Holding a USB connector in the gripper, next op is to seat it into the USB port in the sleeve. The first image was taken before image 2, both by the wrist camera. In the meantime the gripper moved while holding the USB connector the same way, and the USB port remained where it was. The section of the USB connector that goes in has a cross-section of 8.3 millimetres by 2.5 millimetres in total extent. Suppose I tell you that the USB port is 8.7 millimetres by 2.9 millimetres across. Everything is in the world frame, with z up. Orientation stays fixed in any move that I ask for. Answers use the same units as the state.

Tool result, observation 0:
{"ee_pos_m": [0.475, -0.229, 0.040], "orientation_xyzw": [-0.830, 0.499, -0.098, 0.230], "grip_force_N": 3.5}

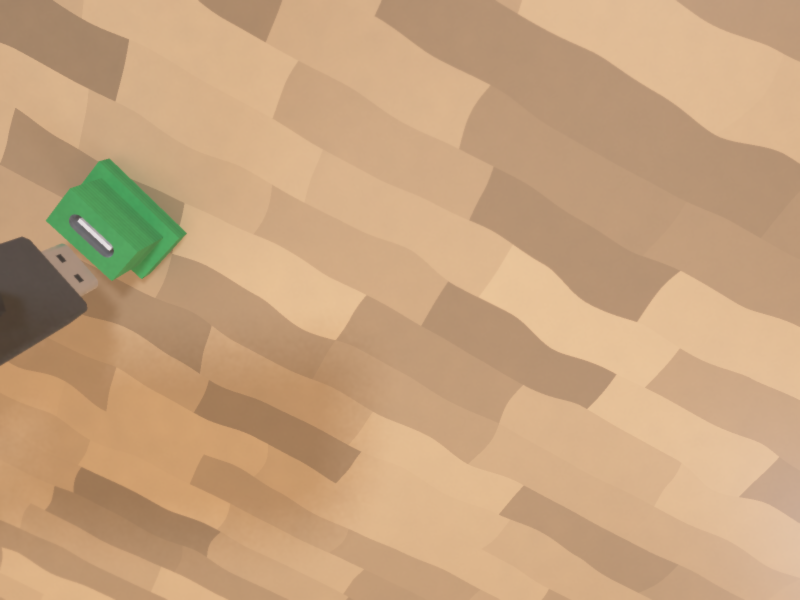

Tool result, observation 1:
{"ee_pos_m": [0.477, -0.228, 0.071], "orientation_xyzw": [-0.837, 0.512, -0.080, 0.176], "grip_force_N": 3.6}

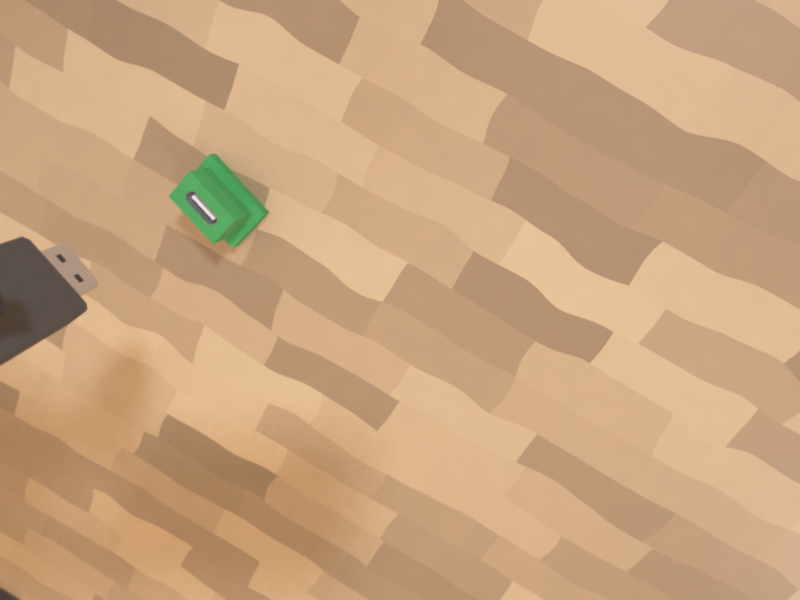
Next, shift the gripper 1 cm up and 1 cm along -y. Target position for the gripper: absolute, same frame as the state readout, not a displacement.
[0.477, -0.238, 0.081]
